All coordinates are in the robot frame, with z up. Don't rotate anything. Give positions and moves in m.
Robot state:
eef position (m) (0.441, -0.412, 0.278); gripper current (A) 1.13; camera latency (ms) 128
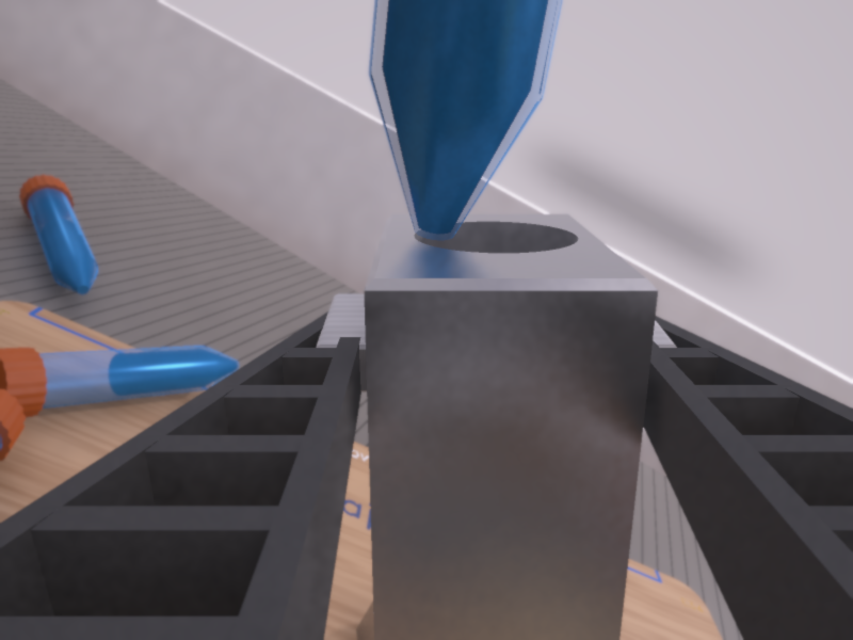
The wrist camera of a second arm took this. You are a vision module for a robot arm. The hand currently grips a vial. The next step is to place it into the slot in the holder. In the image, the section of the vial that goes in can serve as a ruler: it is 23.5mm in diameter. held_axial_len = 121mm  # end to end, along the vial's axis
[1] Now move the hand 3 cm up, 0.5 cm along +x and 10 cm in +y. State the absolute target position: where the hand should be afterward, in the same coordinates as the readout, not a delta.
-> (0.446, -0.312, 0.308)
